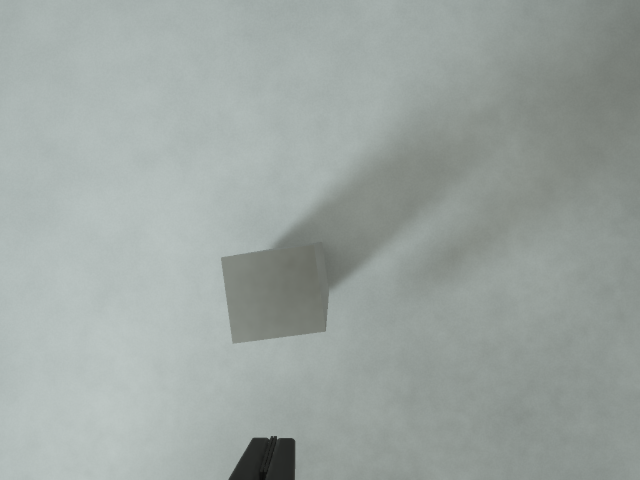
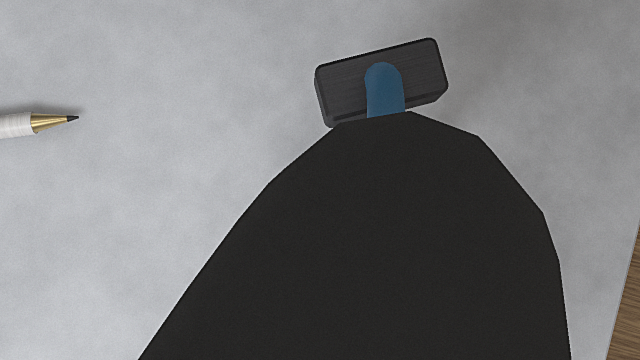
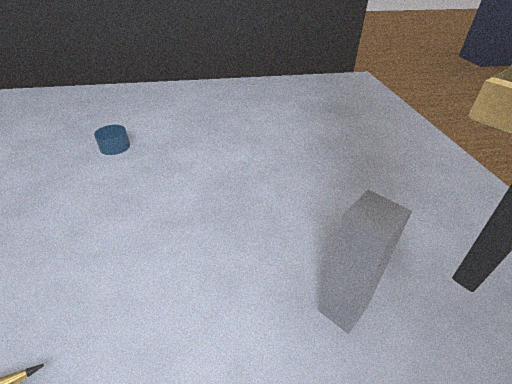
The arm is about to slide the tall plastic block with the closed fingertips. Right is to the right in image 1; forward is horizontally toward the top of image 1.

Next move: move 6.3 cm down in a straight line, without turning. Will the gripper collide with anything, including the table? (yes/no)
no
